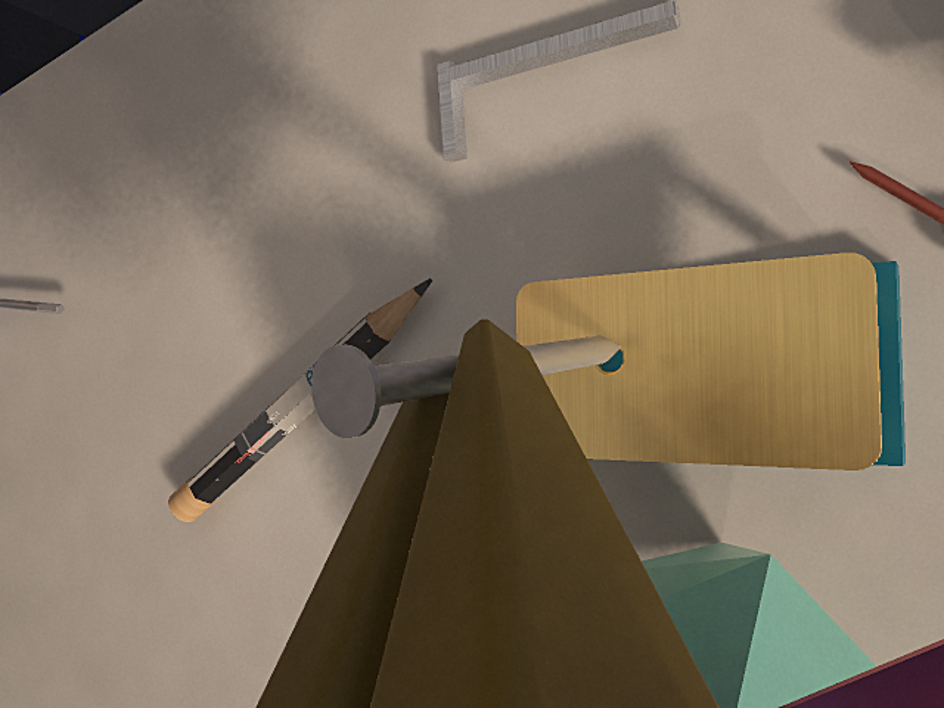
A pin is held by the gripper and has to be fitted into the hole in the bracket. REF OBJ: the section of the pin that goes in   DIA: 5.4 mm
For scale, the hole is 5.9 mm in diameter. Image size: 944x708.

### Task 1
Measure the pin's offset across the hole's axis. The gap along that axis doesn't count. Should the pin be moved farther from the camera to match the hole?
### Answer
Yes
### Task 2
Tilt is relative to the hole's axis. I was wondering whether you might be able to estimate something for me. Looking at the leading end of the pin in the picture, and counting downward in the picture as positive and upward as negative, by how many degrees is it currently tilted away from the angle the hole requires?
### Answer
-7°
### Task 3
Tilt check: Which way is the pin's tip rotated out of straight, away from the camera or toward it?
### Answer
The tip is rotated 5° toward the camera.
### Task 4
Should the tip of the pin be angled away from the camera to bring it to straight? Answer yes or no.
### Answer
yes
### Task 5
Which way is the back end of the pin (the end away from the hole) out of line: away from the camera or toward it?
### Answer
Away from the camera
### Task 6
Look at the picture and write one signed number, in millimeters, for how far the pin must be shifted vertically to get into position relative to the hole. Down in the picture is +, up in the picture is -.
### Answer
+2.6 mm
